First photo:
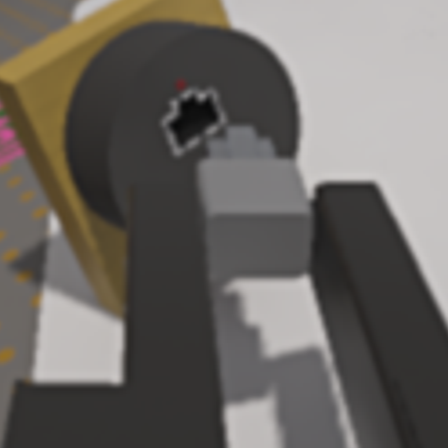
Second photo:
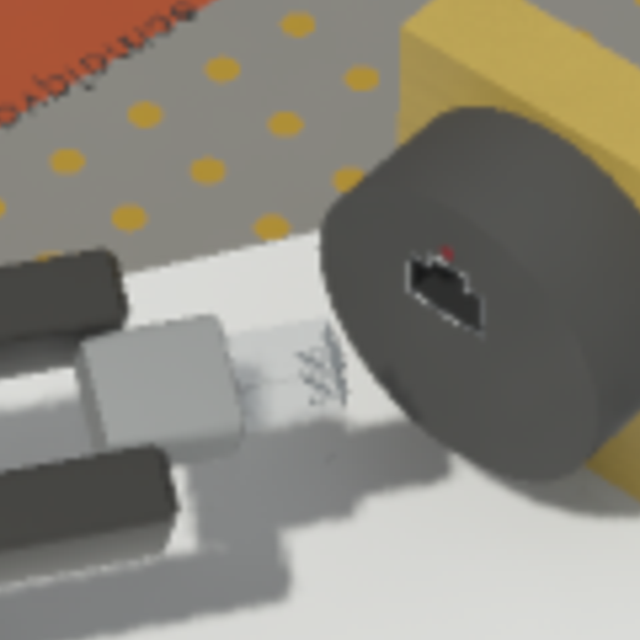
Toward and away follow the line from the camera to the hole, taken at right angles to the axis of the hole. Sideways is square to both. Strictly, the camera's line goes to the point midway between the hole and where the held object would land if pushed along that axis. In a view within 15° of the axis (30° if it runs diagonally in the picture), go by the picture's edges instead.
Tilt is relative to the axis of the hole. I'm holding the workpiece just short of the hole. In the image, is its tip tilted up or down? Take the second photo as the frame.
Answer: Down

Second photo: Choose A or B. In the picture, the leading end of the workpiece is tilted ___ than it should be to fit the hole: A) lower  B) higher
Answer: A

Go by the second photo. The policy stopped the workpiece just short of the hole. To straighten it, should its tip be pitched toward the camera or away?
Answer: Its tip should be pitched away from the camera.

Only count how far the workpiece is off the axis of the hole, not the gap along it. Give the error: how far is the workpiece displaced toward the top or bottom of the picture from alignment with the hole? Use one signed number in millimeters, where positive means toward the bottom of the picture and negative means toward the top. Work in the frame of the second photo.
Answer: -2.7 mm

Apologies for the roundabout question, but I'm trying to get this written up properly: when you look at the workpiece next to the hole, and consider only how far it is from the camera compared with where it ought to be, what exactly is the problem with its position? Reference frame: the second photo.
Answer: It's too far from the camera

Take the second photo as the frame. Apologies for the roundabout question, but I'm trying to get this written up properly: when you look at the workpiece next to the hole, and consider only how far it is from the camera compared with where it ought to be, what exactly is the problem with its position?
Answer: It's too far from the camera
